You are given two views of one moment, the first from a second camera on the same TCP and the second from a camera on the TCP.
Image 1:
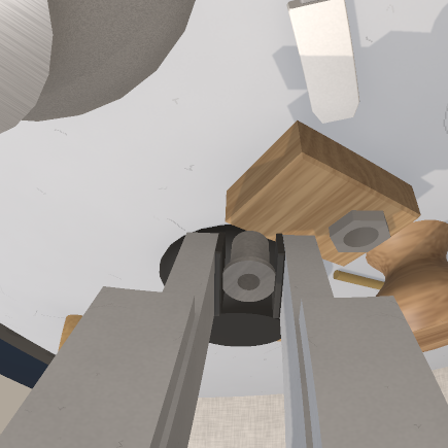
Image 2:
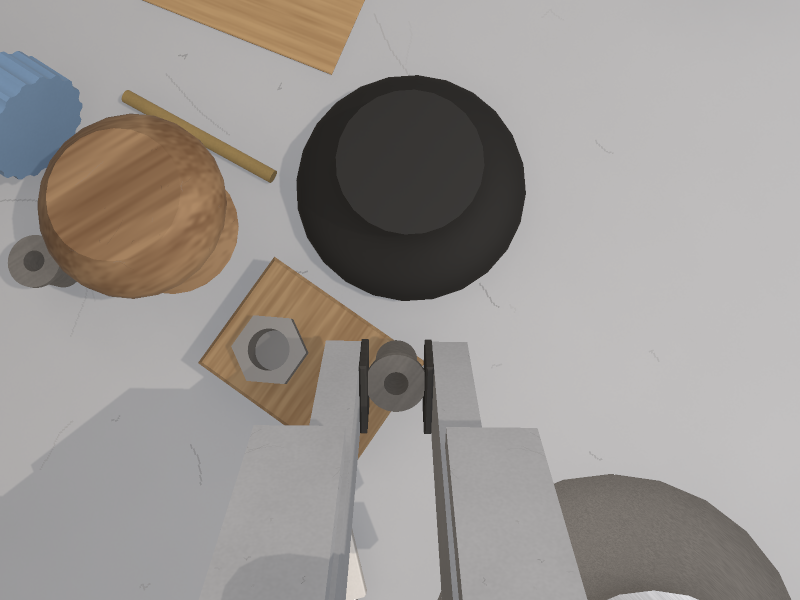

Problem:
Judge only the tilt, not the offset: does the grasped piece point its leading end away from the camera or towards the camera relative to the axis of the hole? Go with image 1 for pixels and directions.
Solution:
away

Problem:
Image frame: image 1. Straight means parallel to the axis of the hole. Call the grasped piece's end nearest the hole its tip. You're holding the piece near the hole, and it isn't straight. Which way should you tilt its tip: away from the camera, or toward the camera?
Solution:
toward
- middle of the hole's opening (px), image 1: (361, 237)
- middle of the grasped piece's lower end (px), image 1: (250, 245)
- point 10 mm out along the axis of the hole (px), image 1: (365, 261)
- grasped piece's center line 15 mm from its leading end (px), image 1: (249, 273)
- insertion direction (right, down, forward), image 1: [0.09, -0.69, 0.72]
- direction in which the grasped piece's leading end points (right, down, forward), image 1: [0.15, -0.37, 0.92]
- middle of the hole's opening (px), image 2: (268, 349)
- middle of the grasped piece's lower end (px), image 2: (396, 359)
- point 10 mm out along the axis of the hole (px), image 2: (261, 348)
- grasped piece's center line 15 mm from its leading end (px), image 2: (396, 378)
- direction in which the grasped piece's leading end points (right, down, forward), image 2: [0.00, -0.27, 0.96]
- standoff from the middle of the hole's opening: 4.4 mm
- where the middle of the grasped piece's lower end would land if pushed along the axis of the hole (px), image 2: (396, 359)
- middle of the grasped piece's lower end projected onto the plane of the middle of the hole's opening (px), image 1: (250, 235)
